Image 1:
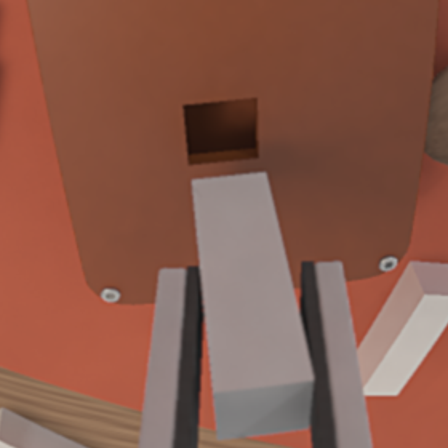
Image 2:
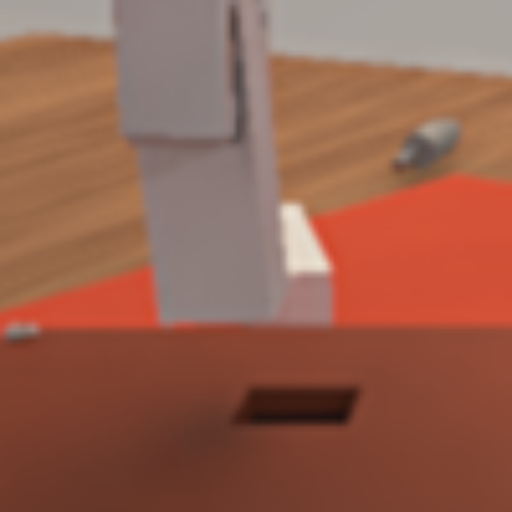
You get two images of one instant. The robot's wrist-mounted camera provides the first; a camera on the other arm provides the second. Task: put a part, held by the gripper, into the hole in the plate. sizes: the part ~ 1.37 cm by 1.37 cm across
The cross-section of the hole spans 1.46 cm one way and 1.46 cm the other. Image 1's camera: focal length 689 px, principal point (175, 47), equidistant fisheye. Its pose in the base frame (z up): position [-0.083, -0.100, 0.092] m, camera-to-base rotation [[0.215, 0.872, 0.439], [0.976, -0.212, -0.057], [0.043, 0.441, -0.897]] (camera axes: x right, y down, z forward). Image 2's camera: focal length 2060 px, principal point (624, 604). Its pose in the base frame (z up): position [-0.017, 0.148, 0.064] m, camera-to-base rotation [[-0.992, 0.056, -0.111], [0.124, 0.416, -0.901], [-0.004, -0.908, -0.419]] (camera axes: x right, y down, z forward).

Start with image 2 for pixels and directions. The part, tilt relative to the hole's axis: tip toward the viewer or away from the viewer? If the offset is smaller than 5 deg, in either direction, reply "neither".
neither
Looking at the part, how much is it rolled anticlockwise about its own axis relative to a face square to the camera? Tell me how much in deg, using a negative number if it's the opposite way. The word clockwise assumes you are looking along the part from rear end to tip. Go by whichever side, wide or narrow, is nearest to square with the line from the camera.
-12
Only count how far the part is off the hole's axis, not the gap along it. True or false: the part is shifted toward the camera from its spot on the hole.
False
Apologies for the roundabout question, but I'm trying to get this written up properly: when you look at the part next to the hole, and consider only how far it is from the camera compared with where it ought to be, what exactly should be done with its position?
Move it closer to the camera
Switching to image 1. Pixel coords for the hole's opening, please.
(222, 132)
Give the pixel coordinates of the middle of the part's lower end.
(230, 204)
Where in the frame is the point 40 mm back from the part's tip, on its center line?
(258, 377)
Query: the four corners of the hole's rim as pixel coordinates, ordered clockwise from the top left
(182, 104), (257, 97), (259, 158), (188, 165)
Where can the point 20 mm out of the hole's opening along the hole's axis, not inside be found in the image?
(233, 194)
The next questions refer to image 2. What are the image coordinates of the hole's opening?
(298, 404)
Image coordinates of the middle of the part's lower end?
(226, 306)
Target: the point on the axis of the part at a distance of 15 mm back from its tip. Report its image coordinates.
(212, 186)
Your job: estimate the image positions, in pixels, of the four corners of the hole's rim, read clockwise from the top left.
(250, 385), (363, 385), (348, 424), (229, 424)
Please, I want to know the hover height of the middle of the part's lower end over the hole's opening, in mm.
12.8 mm
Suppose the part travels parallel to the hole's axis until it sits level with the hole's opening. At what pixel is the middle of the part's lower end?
(235, 404)
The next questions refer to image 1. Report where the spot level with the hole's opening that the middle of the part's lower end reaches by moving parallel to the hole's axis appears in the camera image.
(223, 164)
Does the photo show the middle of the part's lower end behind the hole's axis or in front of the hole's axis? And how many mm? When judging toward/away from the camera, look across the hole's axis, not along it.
Behind, 7.9 mm
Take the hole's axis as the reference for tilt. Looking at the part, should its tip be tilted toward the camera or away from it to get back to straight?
away
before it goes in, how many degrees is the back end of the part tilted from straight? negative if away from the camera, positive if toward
-2°
